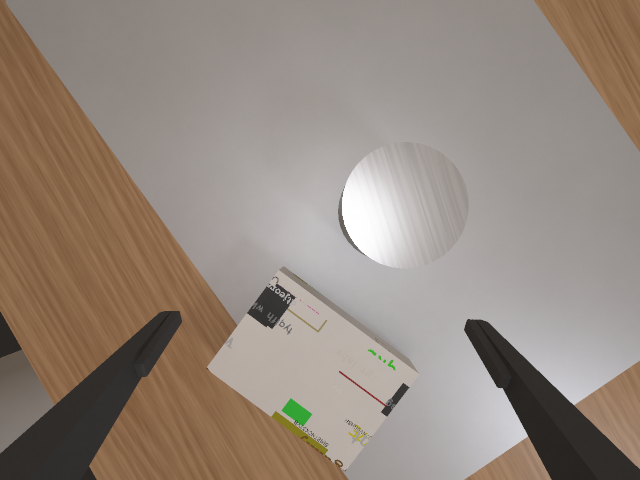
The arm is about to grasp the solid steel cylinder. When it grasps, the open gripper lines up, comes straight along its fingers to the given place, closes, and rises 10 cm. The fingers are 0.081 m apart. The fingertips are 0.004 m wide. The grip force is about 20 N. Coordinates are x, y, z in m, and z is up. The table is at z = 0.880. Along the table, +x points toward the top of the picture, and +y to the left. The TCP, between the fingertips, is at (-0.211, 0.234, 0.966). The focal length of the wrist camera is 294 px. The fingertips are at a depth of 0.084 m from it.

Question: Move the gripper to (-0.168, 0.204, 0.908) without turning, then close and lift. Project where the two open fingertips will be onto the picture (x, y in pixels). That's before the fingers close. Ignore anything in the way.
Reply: (301, 193) and (471, 197)

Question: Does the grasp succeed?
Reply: Yes.

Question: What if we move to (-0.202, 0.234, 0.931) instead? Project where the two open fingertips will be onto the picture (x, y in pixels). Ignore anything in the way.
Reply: (223, 270) and (423, 276)

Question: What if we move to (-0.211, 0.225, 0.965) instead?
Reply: (212, 315) and (493, 323)

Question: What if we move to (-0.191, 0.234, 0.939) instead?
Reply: (216, 243) and (430, 248)

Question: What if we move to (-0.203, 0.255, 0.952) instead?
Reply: (139, 282) and (381, 289)

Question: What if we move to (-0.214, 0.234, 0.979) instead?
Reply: (154, 346) and (491, 356)
